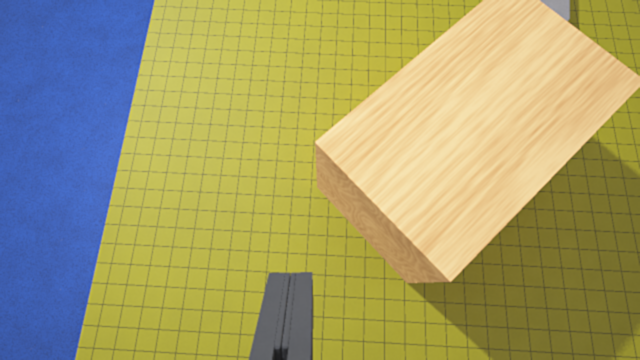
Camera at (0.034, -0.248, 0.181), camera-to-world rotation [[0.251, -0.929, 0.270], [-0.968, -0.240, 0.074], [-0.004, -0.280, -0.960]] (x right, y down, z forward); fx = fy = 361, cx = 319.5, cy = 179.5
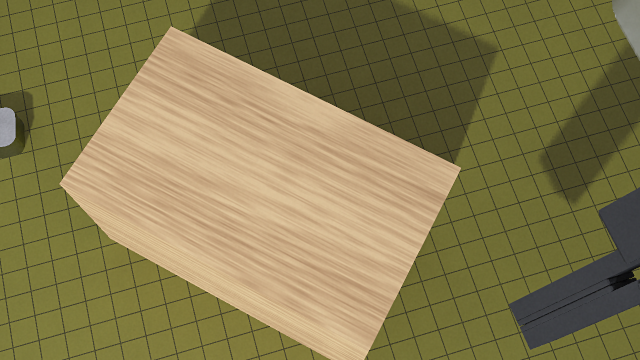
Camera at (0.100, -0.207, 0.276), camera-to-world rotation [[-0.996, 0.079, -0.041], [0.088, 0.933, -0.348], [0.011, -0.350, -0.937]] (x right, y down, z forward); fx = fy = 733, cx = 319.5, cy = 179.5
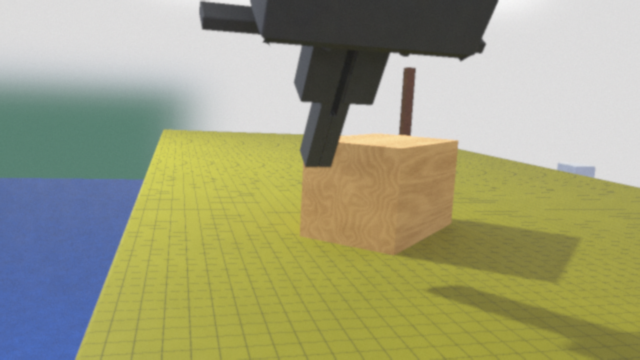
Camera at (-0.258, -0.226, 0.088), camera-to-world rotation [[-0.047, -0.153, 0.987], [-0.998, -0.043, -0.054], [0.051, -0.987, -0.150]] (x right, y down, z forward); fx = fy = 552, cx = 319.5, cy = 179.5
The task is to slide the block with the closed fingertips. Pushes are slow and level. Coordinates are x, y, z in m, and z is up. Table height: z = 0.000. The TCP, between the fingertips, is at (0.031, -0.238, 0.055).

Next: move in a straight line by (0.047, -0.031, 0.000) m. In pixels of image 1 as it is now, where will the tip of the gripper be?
(408, 181)

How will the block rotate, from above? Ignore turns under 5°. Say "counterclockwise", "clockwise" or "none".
none

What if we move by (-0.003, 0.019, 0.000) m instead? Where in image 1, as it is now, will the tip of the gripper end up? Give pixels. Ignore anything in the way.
(235, 282)

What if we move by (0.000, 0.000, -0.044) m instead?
(299, 288)

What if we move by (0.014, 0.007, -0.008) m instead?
(285, 246)

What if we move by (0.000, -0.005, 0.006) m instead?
(304, 293)
